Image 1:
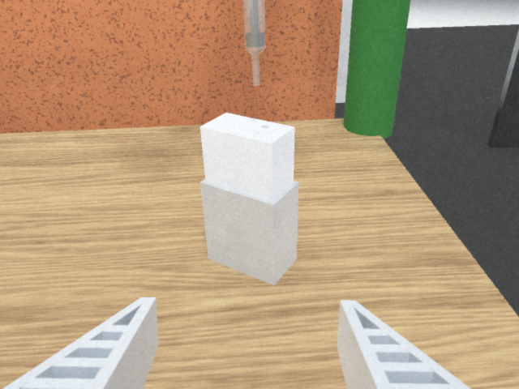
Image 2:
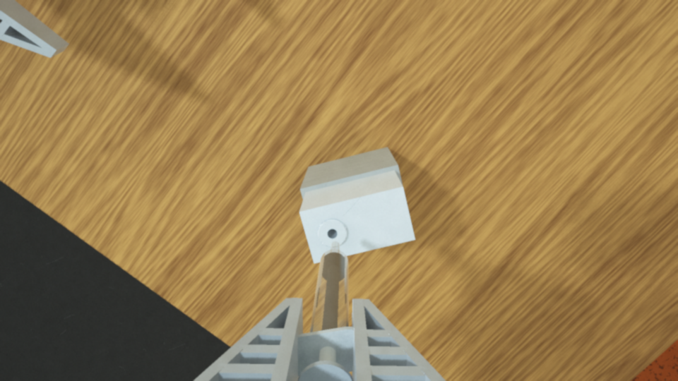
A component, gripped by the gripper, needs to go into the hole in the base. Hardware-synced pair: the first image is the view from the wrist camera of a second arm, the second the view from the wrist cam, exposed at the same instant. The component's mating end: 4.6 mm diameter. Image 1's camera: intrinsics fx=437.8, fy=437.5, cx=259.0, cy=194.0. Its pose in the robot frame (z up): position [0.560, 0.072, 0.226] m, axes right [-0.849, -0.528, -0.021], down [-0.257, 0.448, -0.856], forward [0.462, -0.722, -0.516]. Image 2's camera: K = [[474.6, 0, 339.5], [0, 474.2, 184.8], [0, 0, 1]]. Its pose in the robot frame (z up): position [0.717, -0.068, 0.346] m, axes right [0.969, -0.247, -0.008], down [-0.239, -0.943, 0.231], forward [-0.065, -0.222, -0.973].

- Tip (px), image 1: (256, 85)
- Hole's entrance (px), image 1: (264, 126)
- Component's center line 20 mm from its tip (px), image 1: (255, 49)
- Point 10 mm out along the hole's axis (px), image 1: (264, 111)
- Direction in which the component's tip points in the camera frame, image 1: [0.03, 0.85, 0.53]
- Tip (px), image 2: (335, 245)
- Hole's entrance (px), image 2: (332, 233)
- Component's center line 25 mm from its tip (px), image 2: (333, 266)
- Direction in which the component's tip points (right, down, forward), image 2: [0.01, -0.21, 0.98]
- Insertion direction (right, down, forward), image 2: [0.01, -0.23, 0.97]
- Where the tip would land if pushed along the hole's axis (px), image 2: (336, 225)
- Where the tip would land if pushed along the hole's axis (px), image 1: (257, 127)

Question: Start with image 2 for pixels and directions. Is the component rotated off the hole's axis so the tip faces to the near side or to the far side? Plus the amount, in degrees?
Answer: 1.0 degrees to the far side

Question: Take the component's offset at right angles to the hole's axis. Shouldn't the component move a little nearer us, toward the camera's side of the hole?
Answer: No
